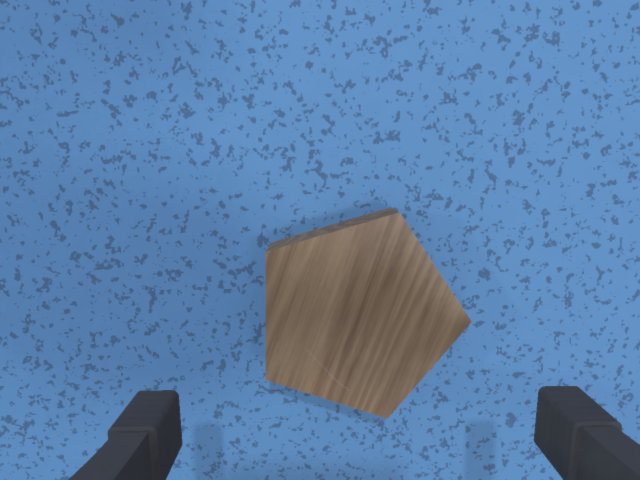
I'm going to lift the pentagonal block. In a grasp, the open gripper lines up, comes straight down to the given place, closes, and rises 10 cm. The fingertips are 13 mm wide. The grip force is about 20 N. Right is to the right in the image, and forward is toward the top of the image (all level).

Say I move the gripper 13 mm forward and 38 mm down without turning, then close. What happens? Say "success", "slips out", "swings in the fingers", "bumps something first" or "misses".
success

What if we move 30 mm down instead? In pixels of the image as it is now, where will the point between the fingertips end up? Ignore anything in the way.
(349, 360)

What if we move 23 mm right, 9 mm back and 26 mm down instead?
(423, 392)
